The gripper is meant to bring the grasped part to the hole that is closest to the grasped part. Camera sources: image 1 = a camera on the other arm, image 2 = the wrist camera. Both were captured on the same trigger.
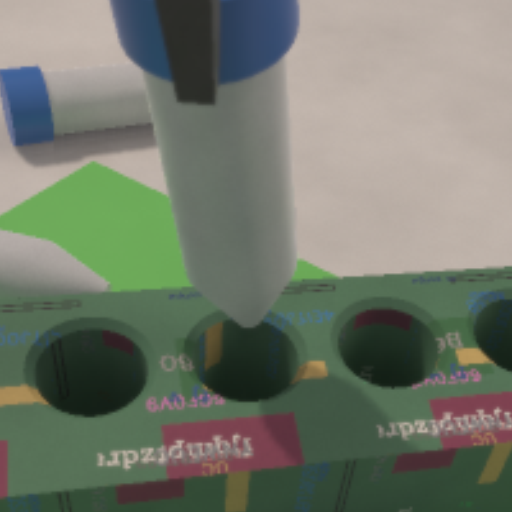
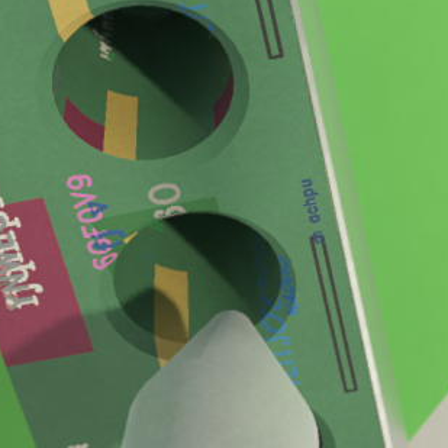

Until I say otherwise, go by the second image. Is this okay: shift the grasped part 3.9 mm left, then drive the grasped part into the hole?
Not yet. Tilt the grasped part's back end 5.9° right and 7.3° to the far side, pivoting on its leading end. Then make that move, and slide it straight in.
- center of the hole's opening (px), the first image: [246, 353]
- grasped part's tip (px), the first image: [249, 316]
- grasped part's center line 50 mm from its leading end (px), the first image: [223, 133]
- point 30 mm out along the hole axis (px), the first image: [254, 249]
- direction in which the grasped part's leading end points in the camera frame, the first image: [-0.02, 0.50, 0.86]
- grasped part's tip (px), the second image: [231, 328]
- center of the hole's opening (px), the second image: [197, 289]
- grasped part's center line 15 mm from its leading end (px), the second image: [223, 414]
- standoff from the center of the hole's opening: 6.8 mm
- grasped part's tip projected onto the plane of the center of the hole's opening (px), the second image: [228, 289]
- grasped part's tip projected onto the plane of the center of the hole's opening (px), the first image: [247, 338]
